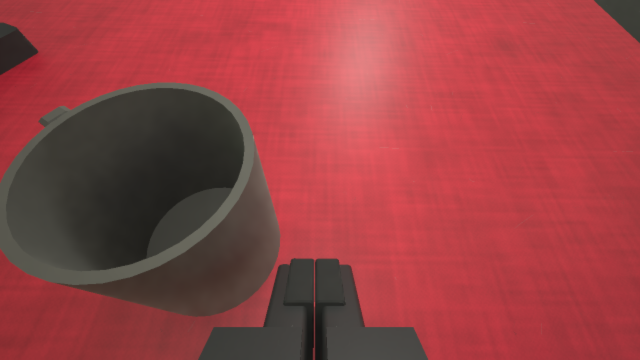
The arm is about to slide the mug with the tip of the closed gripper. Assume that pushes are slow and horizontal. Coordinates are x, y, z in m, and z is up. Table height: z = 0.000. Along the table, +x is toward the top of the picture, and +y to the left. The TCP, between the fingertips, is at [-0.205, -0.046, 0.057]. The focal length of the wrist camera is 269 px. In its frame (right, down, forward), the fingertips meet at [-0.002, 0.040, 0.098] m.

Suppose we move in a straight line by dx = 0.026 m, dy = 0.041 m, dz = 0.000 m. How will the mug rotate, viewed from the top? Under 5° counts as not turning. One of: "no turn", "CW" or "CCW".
no turn

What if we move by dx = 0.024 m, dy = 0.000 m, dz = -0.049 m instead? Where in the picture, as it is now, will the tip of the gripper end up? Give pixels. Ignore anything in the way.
[314, 259]
